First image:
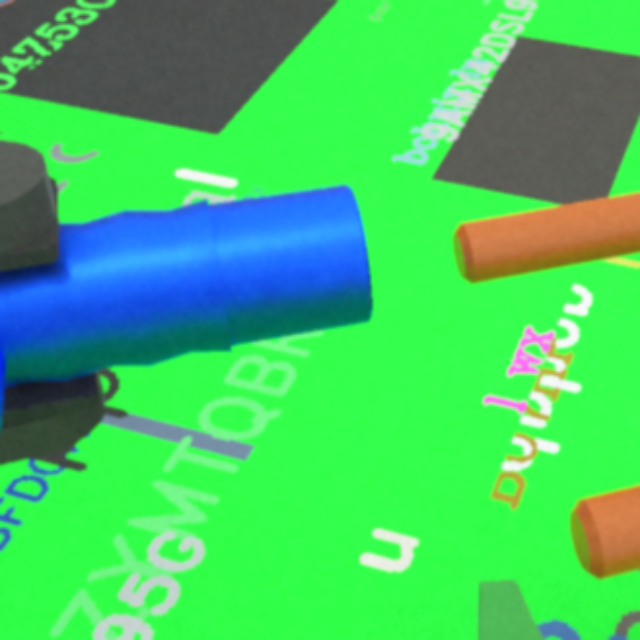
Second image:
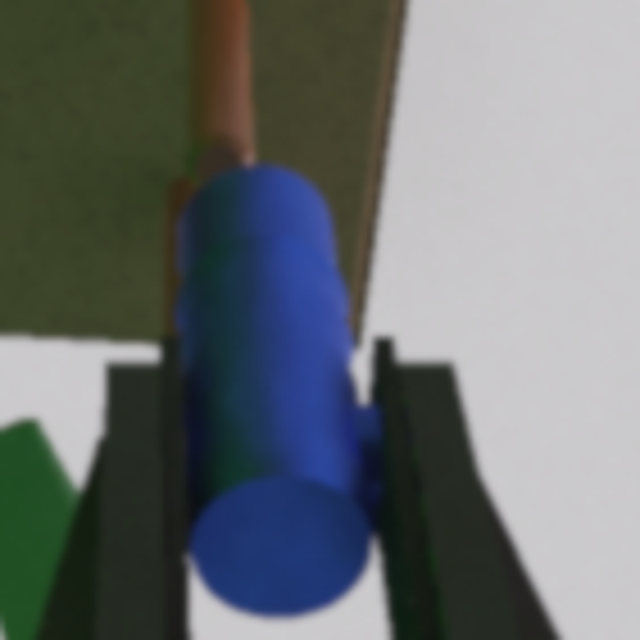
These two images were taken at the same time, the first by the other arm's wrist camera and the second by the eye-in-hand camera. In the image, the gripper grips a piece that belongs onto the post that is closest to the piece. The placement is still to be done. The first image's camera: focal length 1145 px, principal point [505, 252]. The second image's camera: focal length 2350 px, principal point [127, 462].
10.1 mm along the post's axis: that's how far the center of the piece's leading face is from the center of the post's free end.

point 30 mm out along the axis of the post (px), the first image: [155, 310]
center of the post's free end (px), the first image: [458, 255]
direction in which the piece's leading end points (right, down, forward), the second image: [0.00, -0.59, 0.81]
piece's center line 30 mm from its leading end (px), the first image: [34, 304]
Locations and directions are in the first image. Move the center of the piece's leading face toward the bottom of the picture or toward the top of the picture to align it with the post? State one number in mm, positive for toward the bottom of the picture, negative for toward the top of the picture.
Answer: +2
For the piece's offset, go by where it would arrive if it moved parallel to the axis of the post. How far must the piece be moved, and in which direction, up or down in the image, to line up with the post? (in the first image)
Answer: 2 mm down
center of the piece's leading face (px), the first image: [359, 253]
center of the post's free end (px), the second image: [220, 168]
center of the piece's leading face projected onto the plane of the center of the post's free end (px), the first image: [459, 235]
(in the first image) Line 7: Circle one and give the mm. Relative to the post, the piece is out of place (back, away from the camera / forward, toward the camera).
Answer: Forward, toward the camera, 2 mm
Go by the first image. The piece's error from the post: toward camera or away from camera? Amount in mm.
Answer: Toward camera, 2 mm.
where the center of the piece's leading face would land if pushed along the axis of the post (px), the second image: [252, 175]
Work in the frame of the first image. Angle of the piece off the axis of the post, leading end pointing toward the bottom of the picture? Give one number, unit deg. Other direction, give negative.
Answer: +1.0
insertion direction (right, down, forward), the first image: [0.96, -0.17, 0.23]
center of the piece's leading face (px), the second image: [254, 230]
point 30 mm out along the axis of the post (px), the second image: [224, 343]
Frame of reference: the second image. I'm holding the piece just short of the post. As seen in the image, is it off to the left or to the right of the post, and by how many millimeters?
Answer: To the right, 3 mm
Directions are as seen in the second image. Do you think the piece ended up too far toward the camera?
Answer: No
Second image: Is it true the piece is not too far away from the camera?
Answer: No
